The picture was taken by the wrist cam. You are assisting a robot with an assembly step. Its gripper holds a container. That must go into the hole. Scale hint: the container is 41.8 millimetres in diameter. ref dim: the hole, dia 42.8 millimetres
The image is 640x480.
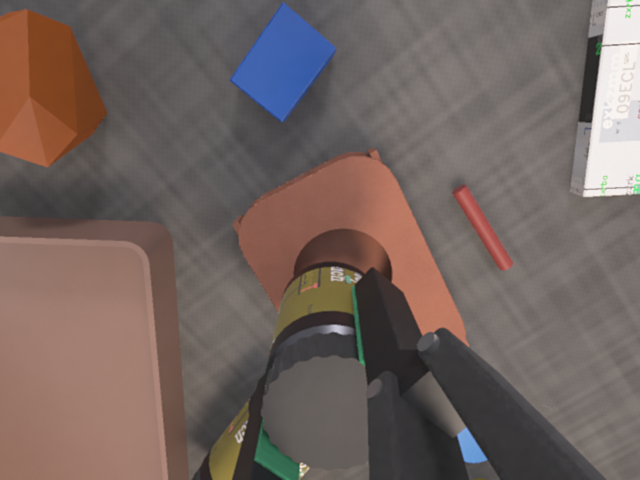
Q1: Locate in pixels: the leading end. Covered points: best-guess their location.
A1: [330, 305]

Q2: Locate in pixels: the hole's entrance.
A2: [342, 276]

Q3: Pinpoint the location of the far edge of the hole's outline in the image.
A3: [345, 320]

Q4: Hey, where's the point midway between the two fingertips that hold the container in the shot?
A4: [327, 339]

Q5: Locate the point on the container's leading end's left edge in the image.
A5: [286, 307]

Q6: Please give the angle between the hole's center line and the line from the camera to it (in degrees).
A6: 22 degrees

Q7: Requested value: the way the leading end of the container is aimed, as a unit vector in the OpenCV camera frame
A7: [0.02, -0.33, 0.94]

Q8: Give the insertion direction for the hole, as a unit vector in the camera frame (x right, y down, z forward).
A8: [0.01, -0.30, 0.95]

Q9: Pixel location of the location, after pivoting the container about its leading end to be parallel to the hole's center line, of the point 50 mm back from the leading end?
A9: [333, 376]

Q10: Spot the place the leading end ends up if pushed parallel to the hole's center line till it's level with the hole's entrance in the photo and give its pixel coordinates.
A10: [330, 298]

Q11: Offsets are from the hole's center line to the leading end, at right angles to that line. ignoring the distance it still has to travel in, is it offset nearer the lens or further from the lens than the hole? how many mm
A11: further from the lens, 10.1 mm

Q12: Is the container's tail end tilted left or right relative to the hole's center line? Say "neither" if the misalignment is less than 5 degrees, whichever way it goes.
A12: neither

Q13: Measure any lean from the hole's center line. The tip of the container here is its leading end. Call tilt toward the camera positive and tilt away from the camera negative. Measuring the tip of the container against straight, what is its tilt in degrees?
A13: +2°
